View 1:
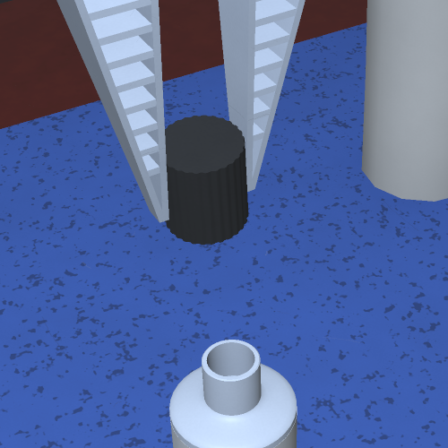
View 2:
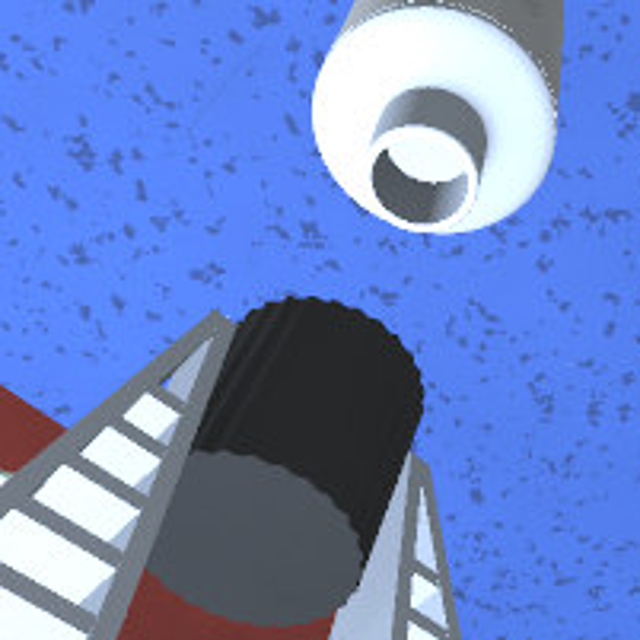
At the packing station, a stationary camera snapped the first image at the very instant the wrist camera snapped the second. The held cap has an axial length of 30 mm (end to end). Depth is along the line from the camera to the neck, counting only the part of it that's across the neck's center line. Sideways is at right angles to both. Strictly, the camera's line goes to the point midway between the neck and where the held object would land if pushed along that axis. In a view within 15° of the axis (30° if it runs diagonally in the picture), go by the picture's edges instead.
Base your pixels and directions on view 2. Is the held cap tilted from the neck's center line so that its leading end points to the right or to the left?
Right
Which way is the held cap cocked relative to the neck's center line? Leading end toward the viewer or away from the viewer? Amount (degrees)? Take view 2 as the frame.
Toward, 3.2°
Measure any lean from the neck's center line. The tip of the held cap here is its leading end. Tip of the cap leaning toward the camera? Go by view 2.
Yes
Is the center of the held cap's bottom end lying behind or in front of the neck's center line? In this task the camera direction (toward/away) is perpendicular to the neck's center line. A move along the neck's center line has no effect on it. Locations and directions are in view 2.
In front
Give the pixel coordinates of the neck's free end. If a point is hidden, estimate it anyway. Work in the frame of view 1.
(230, 359)
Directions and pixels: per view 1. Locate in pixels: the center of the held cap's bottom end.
(206, 214)
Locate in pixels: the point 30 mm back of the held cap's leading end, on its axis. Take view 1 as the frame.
(200, 144)
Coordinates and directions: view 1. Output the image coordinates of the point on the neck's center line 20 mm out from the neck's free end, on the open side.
(228, 319)
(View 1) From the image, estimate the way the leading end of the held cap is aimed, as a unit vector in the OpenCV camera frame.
[0.03, 0.68, 0.73]
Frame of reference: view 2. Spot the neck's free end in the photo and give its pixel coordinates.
(419, 181)
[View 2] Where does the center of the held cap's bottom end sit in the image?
(324, 382)
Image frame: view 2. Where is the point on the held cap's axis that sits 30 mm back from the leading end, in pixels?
(245, 541)
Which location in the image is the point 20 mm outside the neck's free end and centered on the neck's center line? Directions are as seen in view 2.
(405, 234)
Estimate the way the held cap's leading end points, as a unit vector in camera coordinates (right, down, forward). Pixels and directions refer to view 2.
[0.10, -0.58, 0.81]
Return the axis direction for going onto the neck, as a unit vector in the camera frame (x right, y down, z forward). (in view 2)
[-0.01, -0.57, 0.82]
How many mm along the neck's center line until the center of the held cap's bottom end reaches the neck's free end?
69.0 mm
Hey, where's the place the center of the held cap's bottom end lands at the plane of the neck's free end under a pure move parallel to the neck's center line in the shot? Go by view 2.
(396, 158)
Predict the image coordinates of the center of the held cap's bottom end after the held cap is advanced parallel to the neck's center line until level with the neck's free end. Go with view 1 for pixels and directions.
(215, 364)
